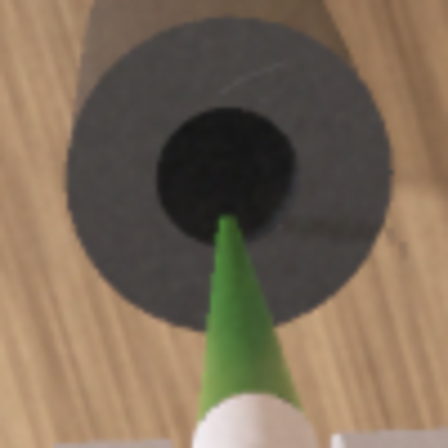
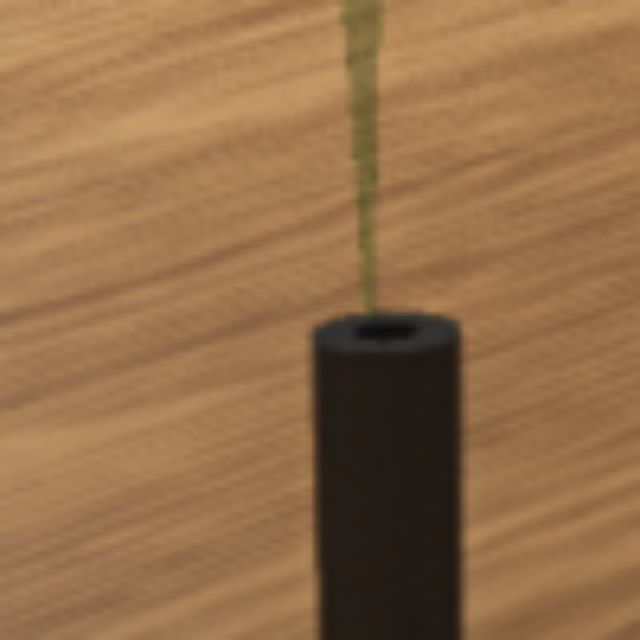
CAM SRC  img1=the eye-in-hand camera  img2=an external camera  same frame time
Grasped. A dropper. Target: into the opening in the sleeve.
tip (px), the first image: (228, 224)
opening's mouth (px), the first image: (227, 177)
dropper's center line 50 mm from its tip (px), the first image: (253, 438)
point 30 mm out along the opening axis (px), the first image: (243, 277)
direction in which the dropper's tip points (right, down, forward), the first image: [0.14, -0.24, 0.96]
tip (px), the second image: (368, 320)
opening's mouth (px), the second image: (385, 331)
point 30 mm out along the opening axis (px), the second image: (382, 126)
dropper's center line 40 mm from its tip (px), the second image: (362, 43)
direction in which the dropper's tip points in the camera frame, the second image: [0.08, 0.89, 0.44]
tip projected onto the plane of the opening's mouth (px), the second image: (369, 334)
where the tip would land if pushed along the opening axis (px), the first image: (227, 218)

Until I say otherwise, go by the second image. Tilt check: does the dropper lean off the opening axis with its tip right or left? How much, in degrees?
0°

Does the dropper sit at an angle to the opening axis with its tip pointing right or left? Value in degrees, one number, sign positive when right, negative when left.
0

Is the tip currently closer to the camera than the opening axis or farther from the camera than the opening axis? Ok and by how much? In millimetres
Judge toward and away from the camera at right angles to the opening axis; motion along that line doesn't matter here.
closer, 1.4 mm
